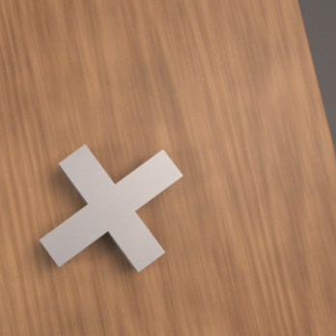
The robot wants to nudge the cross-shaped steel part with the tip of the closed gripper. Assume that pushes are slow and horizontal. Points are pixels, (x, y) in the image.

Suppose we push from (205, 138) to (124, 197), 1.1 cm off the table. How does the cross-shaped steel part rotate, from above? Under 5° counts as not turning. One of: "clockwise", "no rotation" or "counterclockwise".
no rotation

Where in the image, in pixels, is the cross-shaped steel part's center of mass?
(110, 208)

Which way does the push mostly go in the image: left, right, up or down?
left
